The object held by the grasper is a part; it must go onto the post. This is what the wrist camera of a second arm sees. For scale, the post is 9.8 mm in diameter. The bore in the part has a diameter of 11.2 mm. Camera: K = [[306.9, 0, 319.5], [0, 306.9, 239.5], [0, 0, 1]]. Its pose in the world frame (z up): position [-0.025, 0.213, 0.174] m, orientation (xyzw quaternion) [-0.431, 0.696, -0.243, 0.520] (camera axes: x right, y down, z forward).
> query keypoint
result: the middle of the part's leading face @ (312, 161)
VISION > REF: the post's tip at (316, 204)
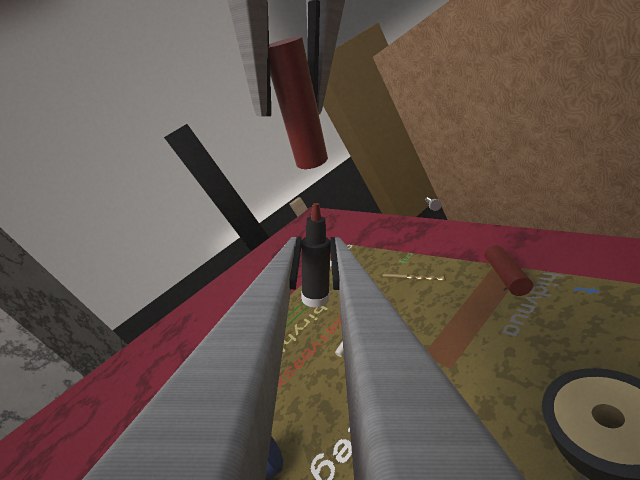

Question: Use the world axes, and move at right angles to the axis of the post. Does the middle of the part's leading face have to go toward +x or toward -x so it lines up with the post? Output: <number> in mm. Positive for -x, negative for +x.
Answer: 9.9

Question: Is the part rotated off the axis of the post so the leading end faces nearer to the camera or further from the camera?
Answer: Further

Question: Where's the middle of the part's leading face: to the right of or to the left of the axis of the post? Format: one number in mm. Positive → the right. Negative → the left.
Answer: -1.9

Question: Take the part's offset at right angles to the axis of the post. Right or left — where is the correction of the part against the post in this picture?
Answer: Right

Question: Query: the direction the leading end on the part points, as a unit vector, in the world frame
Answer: [0.30, 0.27, -0.92]

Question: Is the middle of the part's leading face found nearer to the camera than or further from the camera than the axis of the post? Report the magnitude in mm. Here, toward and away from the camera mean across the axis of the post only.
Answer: Further, 9.8 mm

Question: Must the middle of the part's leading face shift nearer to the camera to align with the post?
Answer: Yes

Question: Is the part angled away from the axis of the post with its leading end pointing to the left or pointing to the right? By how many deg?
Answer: Right, 13°

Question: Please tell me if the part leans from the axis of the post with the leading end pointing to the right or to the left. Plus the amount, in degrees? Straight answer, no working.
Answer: Right, 13°
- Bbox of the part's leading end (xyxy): [296, 154, 327, 169]
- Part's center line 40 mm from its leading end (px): (287, 64)
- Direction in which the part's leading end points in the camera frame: [0.21, 0.76, 0.62]

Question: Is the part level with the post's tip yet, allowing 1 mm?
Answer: No
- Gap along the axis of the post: 17.0 mm
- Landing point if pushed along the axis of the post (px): (312, 197)
